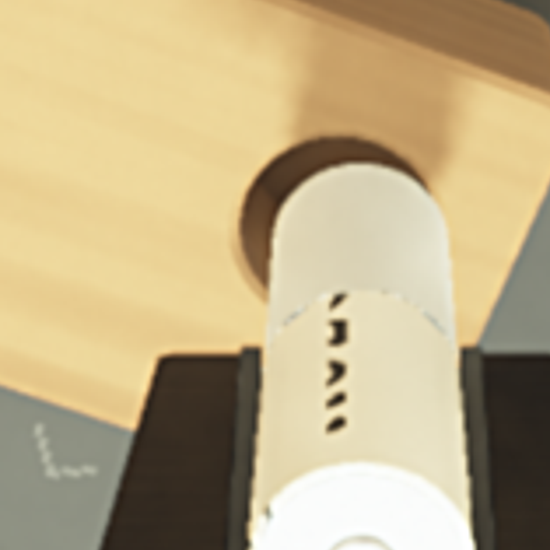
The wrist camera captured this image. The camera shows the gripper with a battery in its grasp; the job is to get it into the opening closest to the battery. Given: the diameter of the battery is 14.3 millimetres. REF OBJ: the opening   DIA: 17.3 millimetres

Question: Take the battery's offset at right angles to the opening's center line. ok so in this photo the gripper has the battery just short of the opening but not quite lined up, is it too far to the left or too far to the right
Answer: too far to the right
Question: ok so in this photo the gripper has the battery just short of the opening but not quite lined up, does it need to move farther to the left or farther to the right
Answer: farther to the left
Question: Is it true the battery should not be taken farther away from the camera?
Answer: No
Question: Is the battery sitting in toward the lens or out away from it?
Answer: in
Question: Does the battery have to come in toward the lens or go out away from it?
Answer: out
